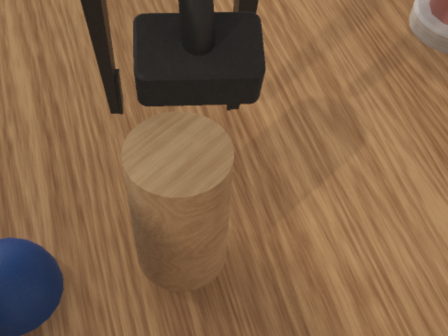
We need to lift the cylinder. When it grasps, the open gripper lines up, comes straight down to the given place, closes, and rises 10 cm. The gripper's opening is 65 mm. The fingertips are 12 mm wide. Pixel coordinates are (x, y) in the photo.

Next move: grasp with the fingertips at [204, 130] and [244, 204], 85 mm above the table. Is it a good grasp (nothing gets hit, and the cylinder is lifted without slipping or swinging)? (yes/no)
no
